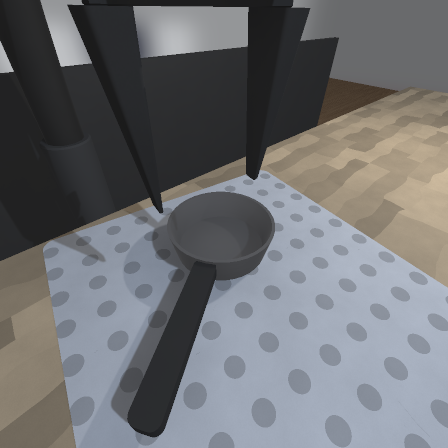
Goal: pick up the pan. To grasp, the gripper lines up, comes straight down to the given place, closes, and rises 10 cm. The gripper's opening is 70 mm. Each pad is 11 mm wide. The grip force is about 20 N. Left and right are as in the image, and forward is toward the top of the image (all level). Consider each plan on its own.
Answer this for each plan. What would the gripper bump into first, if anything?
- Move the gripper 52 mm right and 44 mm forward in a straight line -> Nothing
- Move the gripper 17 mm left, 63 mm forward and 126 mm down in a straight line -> The pan
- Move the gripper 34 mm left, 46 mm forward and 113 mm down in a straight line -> Nothing
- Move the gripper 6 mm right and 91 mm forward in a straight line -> Nothing
